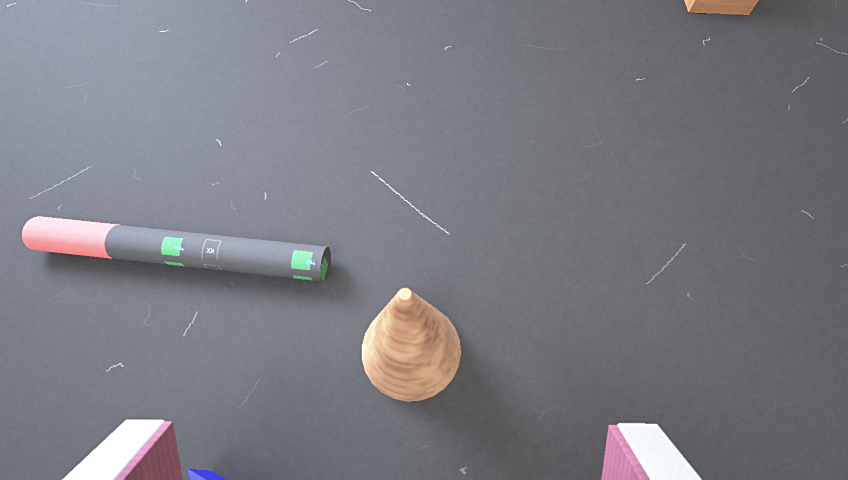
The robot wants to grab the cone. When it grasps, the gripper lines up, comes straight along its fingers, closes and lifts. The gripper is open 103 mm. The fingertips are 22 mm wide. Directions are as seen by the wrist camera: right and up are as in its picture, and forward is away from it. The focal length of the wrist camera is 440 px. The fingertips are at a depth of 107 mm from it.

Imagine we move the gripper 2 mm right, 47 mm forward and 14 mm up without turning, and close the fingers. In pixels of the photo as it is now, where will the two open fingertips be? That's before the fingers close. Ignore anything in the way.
[260, 352] and [554, 353]

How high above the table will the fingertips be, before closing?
34 mm

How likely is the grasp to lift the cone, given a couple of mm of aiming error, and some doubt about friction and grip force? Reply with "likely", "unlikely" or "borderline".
borderline

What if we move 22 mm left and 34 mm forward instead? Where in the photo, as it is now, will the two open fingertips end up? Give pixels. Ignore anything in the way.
[170, 406] and [492, 408]

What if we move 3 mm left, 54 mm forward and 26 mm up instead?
[252, 314] and [533, 315]

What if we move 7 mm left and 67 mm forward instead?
[256, 374] and [516, 376]
